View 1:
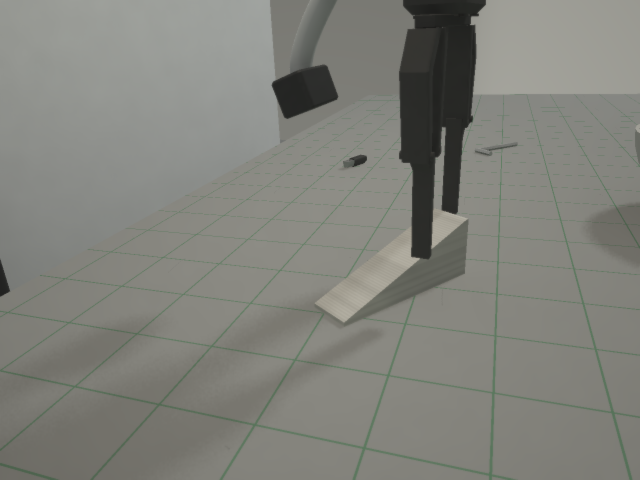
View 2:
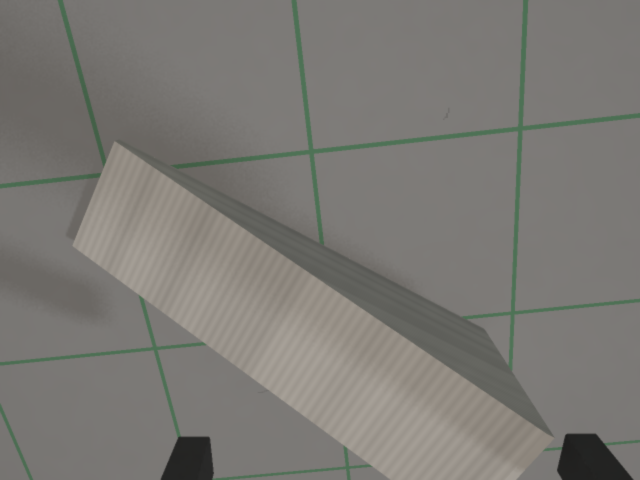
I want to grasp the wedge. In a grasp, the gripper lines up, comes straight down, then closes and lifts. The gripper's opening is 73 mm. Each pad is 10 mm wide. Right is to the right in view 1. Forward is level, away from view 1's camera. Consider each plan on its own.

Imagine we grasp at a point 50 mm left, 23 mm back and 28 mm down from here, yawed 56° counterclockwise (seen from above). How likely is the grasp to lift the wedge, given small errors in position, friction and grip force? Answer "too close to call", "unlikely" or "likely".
likely

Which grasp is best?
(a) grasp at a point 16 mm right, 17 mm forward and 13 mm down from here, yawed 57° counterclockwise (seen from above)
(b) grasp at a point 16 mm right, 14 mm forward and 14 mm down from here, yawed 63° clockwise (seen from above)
(a)

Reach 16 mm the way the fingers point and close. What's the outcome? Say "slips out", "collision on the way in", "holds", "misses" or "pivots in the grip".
slips out

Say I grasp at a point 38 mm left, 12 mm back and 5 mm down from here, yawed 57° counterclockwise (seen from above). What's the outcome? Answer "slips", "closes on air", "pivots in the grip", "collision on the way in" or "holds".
closes on air

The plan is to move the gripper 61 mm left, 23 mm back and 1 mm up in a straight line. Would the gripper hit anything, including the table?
Yes

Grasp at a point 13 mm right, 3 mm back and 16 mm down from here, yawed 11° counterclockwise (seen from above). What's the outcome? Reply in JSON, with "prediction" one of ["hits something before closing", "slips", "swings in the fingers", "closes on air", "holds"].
{"prediction": "slips"}

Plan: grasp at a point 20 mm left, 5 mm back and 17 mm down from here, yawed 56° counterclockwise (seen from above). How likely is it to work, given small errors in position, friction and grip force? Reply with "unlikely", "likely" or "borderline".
likely

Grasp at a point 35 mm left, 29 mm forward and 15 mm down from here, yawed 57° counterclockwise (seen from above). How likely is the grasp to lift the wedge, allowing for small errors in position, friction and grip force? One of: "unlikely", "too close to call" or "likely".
unlikely

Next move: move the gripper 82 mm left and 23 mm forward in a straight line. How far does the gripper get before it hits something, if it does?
All the way

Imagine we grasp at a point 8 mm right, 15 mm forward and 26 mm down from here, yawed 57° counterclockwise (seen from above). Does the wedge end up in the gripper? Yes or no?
Yes

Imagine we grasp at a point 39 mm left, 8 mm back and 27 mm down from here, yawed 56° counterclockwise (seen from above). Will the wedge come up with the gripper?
Yes.

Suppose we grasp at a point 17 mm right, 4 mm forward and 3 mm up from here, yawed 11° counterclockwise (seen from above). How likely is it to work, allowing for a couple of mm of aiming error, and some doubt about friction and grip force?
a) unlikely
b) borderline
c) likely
a

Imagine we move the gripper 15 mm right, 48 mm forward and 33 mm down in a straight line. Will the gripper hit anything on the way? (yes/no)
yes

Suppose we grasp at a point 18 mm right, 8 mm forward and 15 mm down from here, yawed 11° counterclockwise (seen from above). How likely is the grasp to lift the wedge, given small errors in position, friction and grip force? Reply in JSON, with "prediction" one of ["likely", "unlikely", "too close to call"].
{"prediction": "unlikely"}
